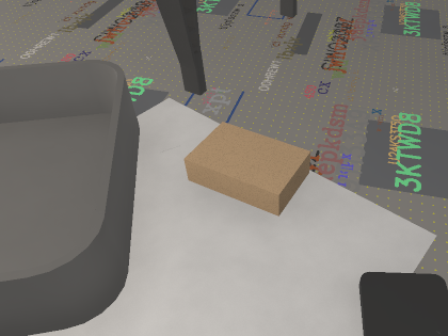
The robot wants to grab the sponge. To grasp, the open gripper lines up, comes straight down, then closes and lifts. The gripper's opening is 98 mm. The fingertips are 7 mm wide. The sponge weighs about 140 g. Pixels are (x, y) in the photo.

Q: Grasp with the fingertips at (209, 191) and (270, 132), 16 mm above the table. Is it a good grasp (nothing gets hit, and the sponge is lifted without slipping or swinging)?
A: No.
